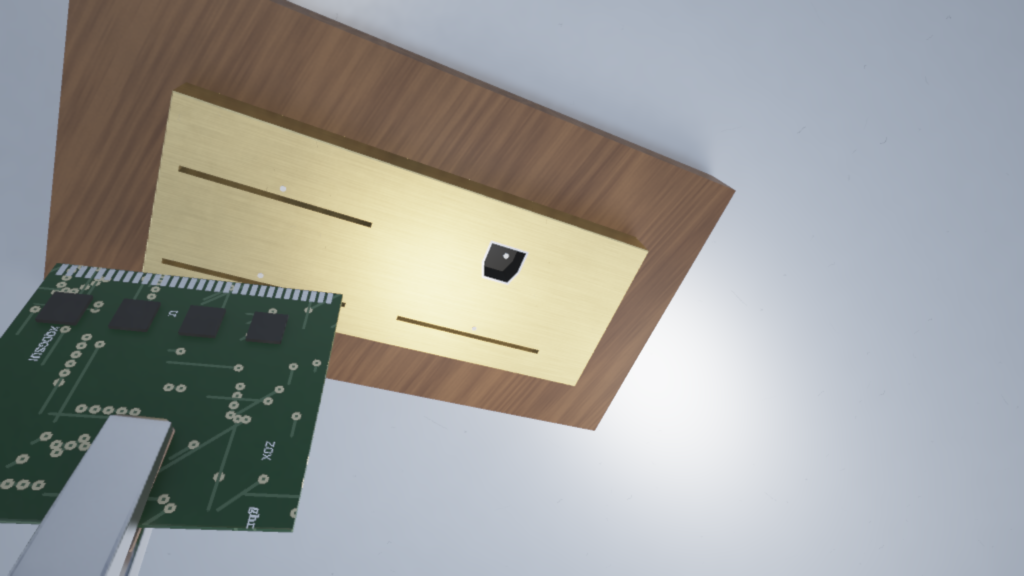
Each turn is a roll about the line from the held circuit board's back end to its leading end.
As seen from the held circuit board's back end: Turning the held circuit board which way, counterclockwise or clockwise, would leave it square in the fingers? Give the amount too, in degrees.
5 deg clockwise
